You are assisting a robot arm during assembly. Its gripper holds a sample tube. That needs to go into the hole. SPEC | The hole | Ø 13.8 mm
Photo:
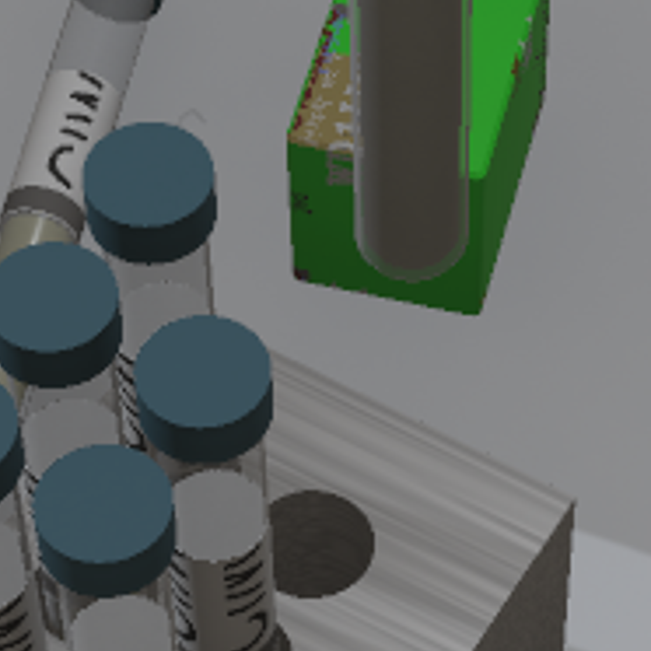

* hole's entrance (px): (311, 543)
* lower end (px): (412, 240)
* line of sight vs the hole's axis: 32°
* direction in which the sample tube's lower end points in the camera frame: [0.01, 0.53, 0.85]
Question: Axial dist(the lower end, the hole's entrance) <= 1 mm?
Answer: no
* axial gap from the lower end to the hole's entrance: 53.6 mm
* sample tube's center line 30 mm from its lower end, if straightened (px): (412, 31)
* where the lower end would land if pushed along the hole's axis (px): (411, 542)
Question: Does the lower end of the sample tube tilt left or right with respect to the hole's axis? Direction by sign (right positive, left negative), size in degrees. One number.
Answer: 0
